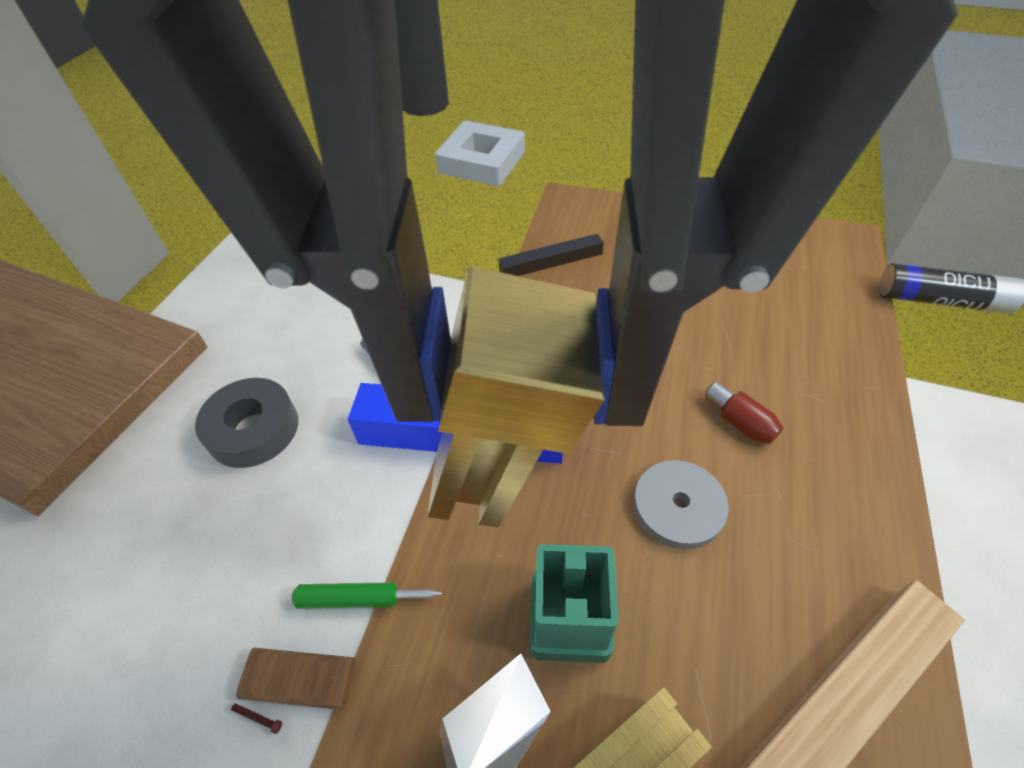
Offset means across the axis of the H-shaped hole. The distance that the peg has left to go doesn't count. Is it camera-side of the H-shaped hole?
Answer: No.

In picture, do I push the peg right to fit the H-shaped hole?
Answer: Yes

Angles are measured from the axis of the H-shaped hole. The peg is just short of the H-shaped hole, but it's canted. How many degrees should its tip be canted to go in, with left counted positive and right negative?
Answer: -16°
